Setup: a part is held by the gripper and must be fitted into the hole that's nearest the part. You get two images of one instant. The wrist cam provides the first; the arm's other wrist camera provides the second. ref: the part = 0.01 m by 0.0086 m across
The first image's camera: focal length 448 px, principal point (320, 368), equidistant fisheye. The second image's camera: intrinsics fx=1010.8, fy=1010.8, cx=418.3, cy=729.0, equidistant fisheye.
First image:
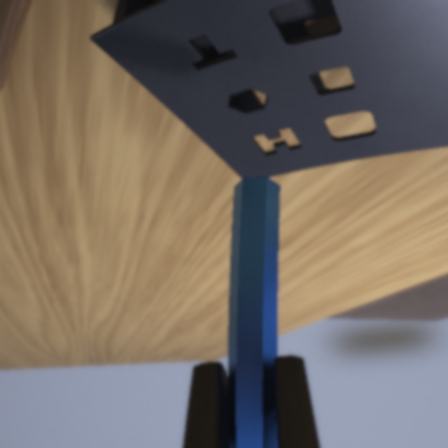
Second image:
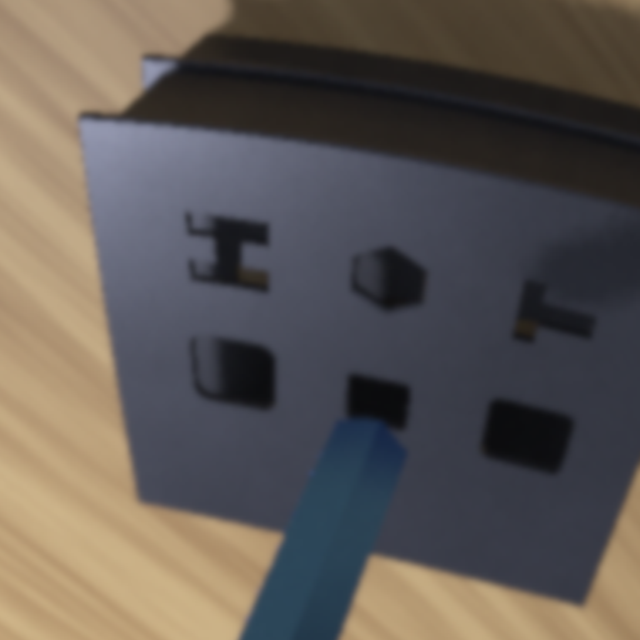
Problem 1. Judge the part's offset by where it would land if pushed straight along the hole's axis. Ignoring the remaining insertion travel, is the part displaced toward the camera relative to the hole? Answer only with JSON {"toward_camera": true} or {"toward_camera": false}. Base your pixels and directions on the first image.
{"toward_camera": true}

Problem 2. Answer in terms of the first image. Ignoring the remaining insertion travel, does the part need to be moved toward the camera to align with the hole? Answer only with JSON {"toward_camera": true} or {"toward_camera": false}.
{"toward_camera": false}

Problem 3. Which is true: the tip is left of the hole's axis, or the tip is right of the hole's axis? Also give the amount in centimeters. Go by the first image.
0.2 cm right

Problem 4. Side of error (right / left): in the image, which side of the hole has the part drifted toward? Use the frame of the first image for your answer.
Right

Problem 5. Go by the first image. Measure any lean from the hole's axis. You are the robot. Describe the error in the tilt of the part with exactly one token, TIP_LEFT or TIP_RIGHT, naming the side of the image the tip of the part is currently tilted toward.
TIP_RIGHT

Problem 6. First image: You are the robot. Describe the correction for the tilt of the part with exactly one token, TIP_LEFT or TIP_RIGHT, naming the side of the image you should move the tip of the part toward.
TIP_LEFT

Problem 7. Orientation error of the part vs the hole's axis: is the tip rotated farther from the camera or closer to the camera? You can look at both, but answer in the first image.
Closer

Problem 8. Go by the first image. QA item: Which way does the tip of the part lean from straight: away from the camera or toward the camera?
The tip leans 2.1° toward the camera.

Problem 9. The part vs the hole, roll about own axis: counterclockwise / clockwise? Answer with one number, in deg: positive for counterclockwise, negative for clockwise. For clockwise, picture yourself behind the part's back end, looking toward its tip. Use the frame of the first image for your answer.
-16.3

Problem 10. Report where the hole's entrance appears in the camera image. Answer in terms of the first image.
(247, 102)

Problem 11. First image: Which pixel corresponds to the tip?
(257, 184)

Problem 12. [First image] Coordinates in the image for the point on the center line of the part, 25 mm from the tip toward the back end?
(253, 298)

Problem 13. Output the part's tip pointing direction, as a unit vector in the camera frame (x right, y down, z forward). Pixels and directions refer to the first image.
[0.00, -1.00, 0.03]

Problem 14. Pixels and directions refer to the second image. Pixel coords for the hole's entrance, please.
(388, 281)

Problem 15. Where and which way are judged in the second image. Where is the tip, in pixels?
(365, 449)

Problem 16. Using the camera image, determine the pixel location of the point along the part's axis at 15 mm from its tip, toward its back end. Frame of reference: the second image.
(327, 540)

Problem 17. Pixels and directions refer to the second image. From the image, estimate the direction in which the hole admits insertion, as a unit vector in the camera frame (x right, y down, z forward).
[0.23, -0.84, 0.49]

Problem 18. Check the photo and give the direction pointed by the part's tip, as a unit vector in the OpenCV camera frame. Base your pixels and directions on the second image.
[0.22, -0.80, 0.56]

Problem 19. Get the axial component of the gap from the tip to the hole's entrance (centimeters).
2.7

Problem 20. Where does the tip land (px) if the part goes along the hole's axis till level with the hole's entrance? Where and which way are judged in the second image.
(420, 310)

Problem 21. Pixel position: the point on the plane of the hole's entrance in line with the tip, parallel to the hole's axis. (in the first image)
(253, 88)
